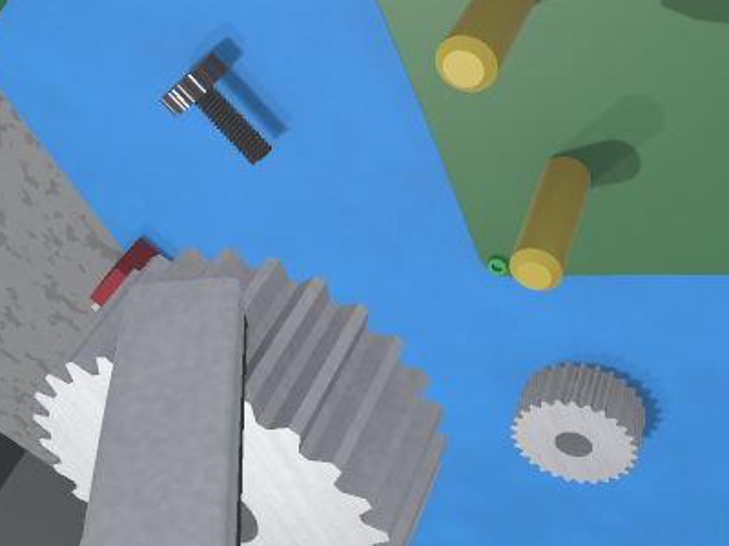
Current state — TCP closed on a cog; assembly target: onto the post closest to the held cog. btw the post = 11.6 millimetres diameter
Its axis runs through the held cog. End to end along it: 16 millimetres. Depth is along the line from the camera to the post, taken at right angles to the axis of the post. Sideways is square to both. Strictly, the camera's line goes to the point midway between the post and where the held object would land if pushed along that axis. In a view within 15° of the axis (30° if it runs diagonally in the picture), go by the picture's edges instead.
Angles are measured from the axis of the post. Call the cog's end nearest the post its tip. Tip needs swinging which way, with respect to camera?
Toward the camera.

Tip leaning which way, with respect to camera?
Away from the camera.

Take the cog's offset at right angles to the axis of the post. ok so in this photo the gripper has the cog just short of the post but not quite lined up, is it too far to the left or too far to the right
too far to the left

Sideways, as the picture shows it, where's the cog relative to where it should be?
Too far left
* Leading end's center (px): [269, 395]
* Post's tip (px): [463, 69]
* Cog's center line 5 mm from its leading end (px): [250, 427]
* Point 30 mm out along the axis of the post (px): [409, 160]
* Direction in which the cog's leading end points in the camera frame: [0.37, -0.73, 0.57]
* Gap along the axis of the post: 78 mm
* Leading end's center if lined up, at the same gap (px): [275, 397]
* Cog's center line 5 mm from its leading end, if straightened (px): [250, 428]
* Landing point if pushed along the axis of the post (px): [459, 68]
